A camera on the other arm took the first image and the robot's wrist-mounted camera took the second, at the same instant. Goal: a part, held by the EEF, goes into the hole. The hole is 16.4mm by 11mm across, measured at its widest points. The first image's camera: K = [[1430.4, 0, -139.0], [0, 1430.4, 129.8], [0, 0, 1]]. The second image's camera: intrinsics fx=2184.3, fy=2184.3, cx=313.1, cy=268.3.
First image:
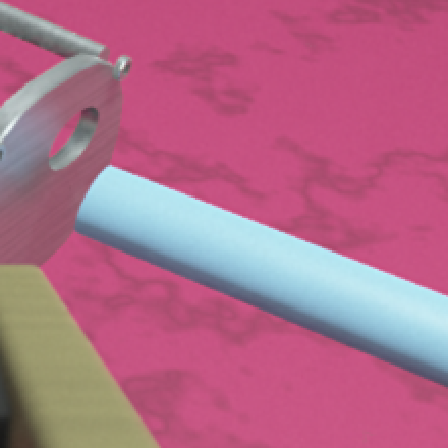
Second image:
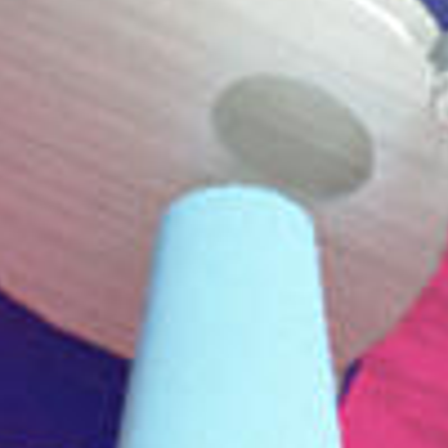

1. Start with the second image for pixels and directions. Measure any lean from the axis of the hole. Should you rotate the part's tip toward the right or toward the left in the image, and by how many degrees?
Toward the right, 4.9°
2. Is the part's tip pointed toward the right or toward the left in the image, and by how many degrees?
Toward the left, 4.9°
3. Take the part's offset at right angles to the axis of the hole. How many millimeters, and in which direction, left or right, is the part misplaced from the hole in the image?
5 mm, left
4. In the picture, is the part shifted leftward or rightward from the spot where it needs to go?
It's shifted leftward.
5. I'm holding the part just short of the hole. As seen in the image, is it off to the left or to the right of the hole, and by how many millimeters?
To the left, 5 mm
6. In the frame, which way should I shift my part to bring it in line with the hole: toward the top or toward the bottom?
top
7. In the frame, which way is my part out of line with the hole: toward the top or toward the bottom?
bottom
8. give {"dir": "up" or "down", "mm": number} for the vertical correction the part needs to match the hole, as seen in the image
{"dir": "up", "mm": 8}
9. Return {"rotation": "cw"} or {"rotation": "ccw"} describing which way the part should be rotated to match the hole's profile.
{"rotation": "cw"}
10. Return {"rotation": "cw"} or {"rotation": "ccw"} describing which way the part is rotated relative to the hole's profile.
{"rotation": "ccw"}
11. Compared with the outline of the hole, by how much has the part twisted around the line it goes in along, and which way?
Anticlockwise, 23.0°.
